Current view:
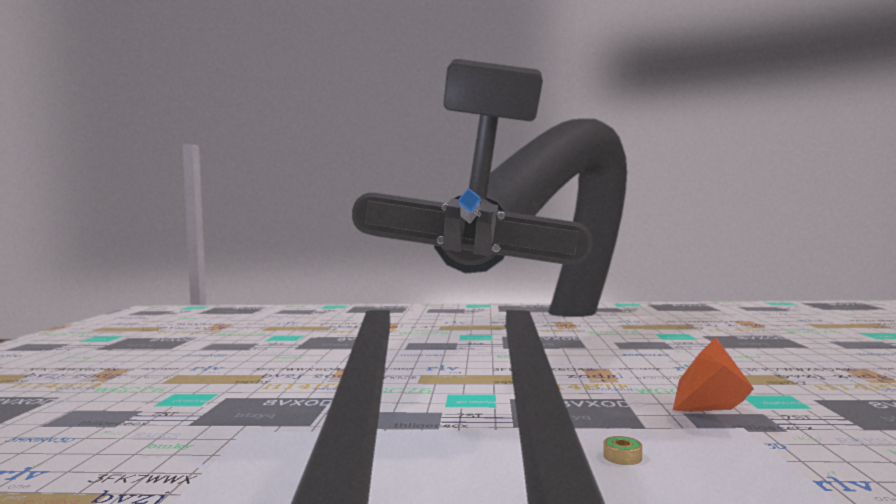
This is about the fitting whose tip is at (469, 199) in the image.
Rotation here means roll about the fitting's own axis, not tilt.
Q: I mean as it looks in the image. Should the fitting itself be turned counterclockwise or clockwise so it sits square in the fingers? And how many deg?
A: Counterclockwise, 30°
